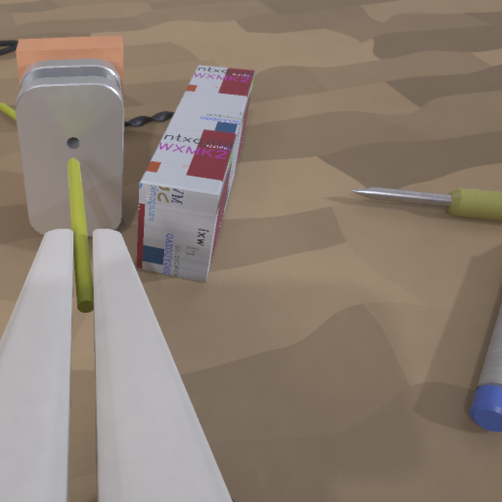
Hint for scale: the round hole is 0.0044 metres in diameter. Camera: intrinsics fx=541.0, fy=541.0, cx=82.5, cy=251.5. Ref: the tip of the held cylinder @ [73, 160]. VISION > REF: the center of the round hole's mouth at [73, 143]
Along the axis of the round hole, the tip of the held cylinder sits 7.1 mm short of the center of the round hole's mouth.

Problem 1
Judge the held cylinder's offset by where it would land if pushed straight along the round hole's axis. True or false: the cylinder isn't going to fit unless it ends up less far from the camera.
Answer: True
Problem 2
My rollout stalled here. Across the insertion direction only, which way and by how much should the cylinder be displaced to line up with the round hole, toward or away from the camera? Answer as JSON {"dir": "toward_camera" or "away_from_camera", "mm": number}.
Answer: {"dir": "toward_camera", "mm": 2}
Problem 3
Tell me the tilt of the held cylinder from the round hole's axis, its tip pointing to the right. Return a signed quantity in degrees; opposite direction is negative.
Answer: -3.4
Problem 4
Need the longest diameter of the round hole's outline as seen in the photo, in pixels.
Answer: 13 px
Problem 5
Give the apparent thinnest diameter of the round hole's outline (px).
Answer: 12 px
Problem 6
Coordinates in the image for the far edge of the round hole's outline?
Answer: [73, 149]
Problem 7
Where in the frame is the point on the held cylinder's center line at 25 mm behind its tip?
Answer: [77, 205]
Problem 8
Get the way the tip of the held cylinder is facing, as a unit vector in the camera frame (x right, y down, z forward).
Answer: [-0.06, -0.64, 0.77]
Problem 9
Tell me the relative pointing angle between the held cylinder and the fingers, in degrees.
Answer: 3.4°
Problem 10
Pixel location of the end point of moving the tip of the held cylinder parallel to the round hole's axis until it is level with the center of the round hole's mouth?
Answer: [73, 149]
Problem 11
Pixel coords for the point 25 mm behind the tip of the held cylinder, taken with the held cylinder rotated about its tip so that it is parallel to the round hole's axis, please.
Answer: [71, 206]
